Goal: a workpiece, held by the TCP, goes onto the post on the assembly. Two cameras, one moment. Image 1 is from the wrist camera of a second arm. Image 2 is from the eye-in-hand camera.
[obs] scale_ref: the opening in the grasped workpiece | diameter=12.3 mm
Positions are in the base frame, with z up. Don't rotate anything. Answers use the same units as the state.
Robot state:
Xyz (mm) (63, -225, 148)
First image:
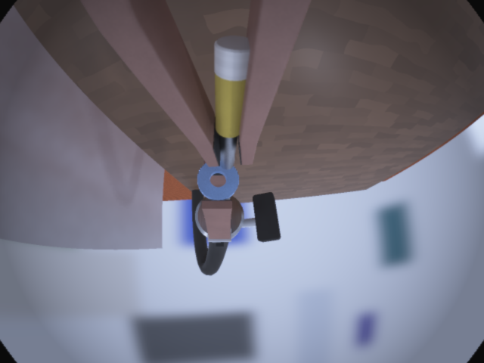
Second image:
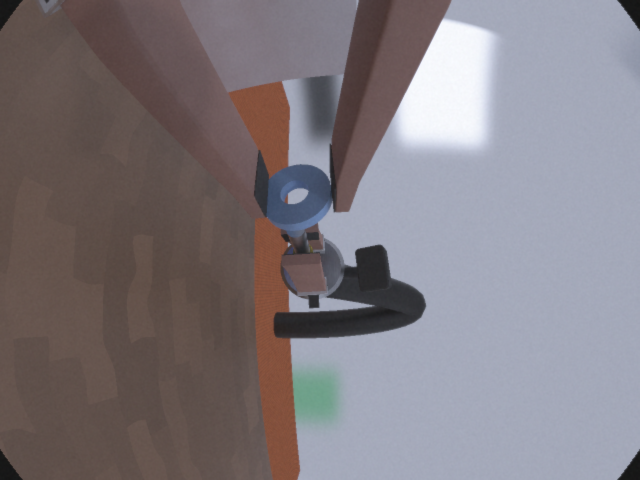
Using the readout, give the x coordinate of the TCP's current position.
63
